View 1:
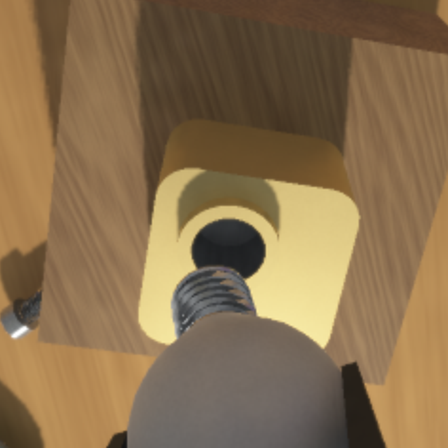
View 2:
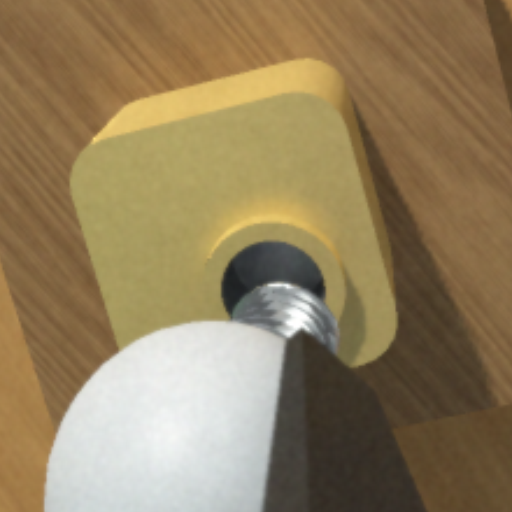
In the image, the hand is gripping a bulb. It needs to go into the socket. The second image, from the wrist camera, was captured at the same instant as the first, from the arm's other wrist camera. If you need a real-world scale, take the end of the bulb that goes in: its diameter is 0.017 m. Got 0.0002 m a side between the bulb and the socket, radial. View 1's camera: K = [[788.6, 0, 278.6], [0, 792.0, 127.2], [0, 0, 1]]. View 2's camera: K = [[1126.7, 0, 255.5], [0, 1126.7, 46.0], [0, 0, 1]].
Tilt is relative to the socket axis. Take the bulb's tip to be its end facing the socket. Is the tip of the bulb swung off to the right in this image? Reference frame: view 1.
No.
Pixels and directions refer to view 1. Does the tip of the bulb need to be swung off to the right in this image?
Yes.
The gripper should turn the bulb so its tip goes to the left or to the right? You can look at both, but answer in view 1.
So the tip goes to the right.
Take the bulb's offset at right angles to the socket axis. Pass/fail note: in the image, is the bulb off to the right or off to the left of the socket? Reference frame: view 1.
Off to the left
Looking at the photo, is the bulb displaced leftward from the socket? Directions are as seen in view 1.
Yes
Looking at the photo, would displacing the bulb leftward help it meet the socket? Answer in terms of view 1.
No
